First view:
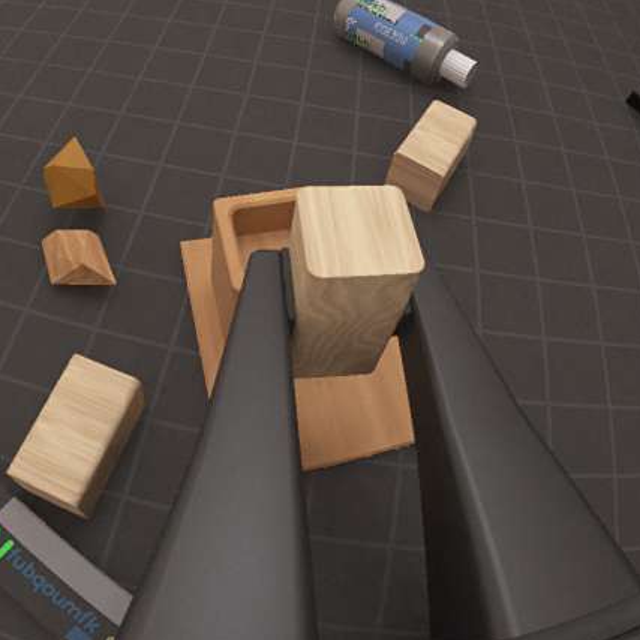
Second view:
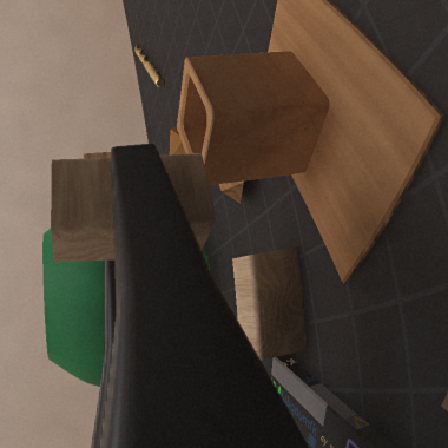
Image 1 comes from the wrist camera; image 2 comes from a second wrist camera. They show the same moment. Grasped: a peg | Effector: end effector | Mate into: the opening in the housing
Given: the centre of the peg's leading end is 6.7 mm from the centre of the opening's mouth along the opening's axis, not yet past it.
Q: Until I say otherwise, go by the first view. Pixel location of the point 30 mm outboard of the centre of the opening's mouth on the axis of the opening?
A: (292, 149)

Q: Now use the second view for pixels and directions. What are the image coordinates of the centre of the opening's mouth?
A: (192, 121)

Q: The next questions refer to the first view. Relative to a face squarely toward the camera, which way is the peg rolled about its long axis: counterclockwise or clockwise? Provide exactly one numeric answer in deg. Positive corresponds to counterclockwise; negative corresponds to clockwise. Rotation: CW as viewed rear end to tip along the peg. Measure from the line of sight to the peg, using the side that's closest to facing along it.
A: 23

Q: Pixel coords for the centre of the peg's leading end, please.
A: (325, 336)

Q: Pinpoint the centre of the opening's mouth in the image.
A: (278, 234)

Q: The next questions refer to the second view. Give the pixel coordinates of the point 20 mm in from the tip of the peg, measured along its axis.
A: (119, 209)

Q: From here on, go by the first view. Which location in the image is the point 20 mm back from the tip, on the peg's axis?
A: (342, 282)

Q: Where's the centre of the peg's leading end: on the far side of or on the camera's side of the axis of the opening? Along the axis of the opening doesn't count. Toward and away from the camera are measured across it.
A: Camera's side

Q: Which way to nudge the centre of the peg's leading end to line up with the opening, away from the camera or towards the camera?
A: Away

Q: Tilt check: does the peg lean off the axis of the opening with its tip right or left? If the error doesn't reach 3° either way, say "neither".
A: neither

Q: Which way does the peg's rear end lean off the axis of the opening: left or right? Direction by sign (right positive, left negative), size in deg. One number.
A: -1

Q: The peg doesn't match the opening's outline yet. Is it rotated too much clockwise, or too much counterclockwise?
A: It's rotated too much clockwise.

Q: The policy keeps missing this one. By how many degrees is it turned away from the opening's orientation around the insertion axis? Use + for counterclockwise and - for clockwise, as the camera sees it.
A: -9°

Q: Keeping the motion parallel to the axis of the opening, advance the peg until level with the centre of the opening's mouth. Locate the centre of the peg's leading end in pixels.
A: (320, 350)

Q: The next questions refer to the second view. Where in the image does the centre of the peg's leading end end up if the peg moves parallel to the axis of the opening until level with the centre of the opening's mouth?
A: (225, 201)

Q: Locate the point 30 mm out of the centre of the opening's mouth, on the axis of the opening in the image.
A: (92, 129)

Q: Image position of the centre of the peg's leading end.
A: (200, 204)

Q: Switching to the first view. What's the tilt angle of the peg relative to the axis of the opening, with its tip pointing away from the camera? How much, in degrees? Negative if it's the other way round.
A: -3

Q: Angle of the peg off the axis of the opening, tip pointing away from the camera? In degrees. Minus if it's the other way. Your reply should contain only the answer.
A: -3

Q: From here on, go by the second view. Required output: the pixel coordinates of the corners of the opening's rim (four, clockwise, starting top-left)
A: (187, 71), (207, 115), (196, 171), (179, 125)
